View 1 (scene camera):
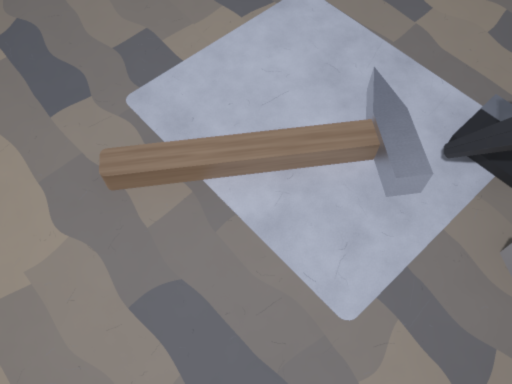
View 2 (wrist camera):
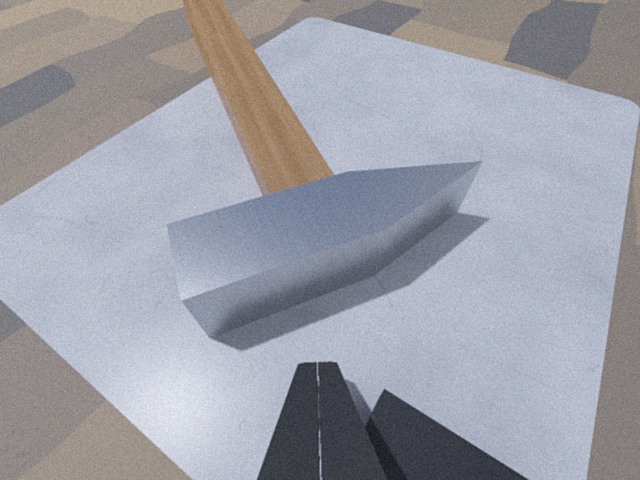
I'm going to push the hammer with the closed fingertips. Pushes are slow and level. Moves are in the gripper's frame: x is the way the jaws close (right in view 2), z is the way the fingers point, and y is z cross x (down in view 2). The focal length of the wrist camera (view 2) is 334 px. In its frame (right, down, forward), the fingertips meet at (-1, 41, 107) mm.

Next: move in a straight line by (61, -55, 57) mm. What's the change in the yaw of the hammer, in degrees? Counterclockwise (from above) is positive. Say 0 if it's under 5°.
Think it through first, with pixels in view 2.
The push goes from (317, 369) to (445, 188).
In view 2, it goes mostly up.
The center of mass is at (302, 213). Projected to the push's height, it's at (303, 218).
The push's line passes right of the center of mass.
Pushing up, right of the center of mass, turns it counterclockwise.
Answer: 9
